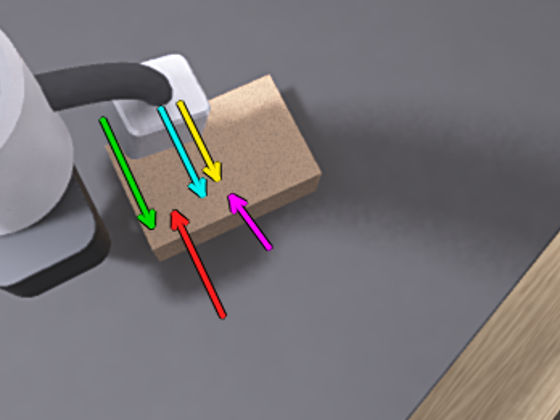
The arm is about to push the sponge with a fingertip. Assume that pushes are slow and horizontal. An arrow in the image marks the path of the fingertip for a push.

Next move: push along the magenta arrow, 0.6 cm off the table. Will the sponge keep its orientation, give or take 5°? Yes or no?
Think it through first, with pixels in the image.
The push goes from (269, 247) to (231, 196).
In the image, it goes mostly up.
The center of mass is at (214, 169). Projected to the push's height, it's at (214, 174).
The push's line passes through the center of mass.
Pushing up, through the center of mass, slides it with almost no turn.
Answer: Yes
